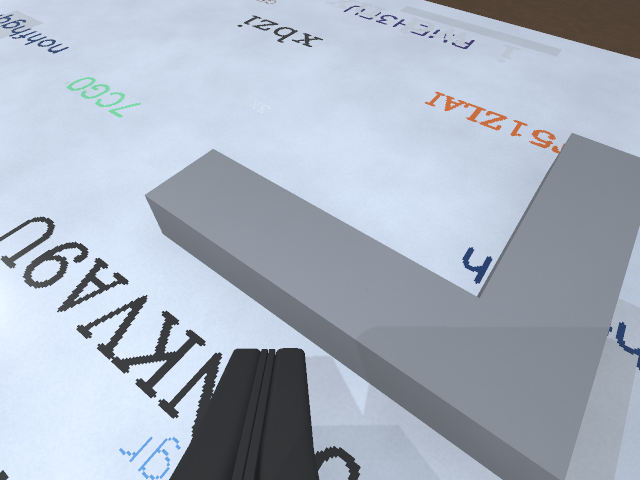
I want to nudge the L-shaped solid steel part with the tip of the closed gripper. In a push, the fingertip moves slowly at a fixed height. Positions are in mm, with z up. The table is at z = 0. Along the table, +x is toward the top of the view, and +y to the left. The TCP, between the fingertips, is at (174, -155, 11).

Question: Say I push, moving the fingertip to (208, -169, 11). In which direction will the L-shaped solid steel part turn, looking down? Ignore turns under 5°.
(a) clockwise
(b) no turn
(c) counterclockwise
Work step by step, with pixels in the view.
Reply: The push goes from (269, 383) to (323, 267).
In the view, it goes mostly up.
The center of mass is at (436, 266). Projected to the push's height, it's at (438, 262).
The push's line passes left of the center of mass.
Pushing up, left of the center of mass, turns it clockwise.
Answer: a

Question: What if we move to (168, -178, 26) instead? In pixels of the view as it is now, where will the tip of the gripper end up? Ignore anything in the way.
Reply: (372, 387)
